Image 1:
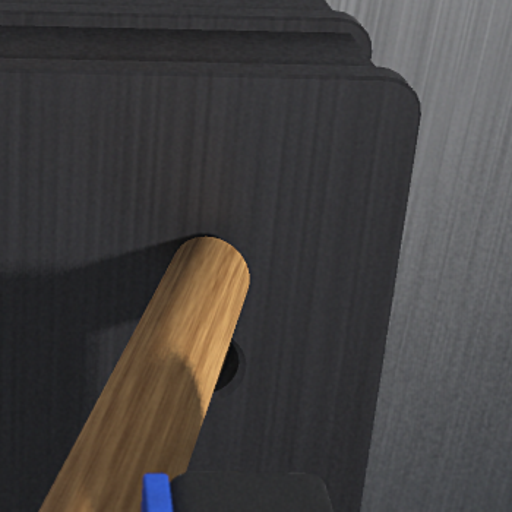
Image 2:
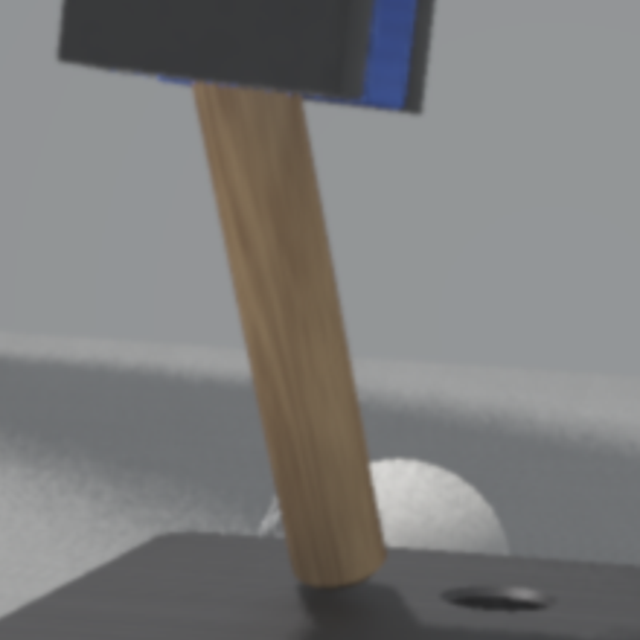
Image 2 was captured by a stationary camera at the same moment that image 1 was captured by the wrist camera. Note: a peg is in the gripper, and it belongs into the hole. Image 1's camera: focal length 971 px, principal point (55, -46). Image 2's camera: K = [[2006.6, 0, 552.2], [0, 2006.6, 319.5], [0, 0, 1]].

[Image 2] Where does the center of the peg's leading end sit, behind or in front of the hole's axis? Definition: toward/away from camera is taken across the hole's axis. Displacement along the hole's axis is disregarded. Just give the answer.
behind

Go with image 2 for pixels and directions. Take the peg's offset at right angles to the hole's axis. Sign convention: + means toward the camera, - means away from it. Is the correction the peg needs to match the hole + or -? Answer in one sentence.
The correction is +.
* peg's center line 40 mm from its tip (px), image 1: (122, 477)
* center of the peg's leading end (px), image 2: (341, 571)
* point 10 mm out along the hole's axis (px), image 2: (503, 499)
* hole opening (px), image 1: (200, 367)
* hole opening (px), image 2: (498, 598)
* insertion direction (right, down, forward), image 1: [0.00, -0.30, 0.95]
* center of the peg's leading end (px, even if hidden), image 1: (212, 269)
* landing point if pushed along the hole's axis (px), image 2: (340, 585)

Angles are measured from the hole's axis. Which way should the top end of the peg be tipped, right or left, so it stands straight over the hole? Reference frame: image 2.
It should be tipped right.

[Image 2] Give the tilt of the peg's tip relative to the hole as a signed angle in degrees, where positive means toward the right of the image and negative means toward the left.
+11°
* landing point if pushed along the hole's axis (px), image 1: (210, 262)

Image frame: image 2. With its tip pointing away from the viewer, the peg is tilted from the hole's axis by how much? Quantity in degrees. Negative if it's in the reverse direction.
+19

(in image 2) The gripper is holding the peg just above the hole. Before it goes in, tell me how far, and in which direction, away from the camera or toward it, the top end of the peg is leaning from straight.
19 degrees, toward the camera
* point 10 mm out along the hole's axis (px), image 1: (212, 426)
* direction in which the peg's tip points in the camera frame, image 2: [0.13, 0.91, 0.39]
